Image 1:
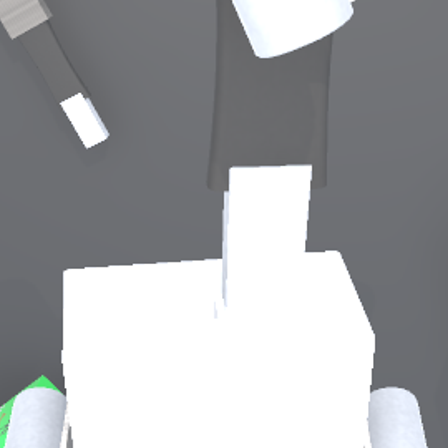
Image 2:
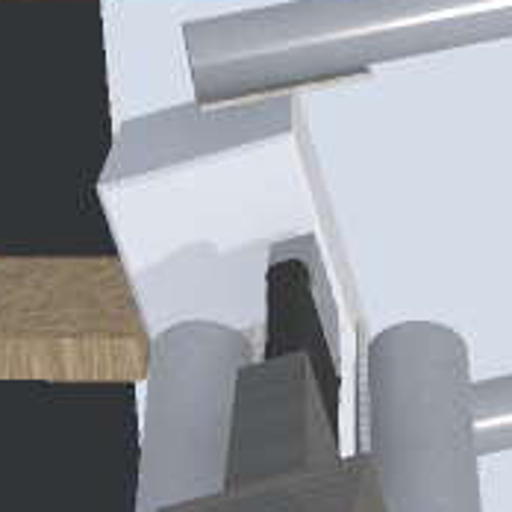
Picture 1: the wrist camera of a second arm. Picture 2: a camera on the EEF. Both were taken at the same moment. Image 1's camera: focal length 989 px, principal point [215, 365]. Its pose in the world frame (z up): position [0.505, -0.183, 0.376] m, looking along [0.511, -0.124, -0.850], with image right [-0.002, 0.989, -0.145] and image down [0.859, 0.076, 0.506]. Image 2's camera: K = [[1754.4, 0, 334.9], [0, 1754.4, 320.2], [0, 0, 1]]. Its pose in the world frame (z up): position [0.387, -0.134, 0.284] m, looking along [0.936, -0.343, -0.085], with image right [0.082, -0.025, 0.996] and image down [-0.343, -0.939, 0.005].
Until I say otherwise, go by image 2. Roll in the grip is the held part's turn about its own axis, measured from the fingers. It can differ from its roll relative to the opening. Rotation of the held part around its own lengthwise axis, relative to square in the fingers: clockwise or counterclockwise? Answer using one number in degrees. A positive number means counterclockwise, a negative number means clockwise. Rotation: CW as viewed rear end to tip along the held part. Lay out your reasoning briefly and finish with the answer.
Across its tip, its midline runs from [283, 283] to [325, 271]
Square in the fingers, that would run from [282, 277] to [326, 277]
So it's rolled about 17° counterclockwise
Final answer: 17

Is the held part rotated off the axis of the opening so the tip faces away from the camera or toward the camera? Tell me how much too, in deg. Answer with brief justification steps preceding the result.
If it were straight, the held part would be seen about 19° from end-on
It's seen about 17° from end-on
Its rear end leans 19 - 17 = 2° toward the camera, so its tip points away from the camera
Final answer: Away, 2°

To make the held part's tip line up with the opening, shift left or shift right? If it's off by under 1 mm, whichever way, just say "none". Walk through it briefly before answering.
Tip at [304, 277], opening at [279, 366]
Gap along the axis ≈ 3.8 mm
Pushed straight in, it lands at [304, 266]
Its miss has a component of 25.0 px right
Scale that way ≈ 9.19 px/mm
Offset = 25.0 / 9.19 = 2.7 mm
Final answer: Left

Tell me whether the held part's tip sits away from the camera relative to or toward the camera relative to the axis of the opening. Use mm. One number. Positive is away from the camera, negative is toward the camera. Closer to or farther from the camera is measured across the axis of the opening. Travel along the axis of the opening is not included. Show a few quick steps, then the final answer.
Image 2: tip at [304, 277], opening at [279, 366]
Image 1: tip at [260, 303], opening at [176, 309]
Let g be the gap along the axis, d the offset away from image 2's camera, and s the offset to the right in image 2
s ≈ 2.7 mm
In image 2 it looks -9.4 mm out along the axis: 0.37 g + 0.93 d - 0.02 s = -9.4
In image 1 it looks 0.2 mm out along the axis: 0.83 g + 0.13 d - 0.54 s = 0.2
Solving: g = 3.8 mm, d = -11.6 mm
Final answer: -11.6

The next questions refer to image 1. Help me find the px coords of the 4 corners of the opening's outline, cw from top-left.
[135, 299], [213, 294], [218, 319], [137, 325]

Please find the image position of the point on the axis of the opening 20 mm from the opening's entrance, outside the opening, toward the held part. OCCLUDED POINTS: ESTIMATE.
[170, 171]

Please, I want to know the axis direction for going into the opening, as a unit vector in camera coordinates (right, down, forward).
[0.01, 0.80, 0.60]

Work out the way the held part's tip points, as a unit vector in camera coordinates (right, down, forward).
[-0.02, 0.80, 0.59]

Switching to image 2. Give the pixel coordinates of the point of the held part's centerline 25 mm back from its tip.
[303, 356]

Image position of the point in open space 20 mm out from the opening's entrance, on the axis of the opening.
[277, 439]

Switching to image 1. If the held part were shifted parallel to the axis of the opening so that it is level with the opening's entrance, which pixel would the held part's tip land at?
[259, 328]

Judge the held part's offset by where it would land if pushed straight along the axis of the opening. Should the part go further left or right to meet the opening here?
left

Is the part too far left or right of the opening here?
right
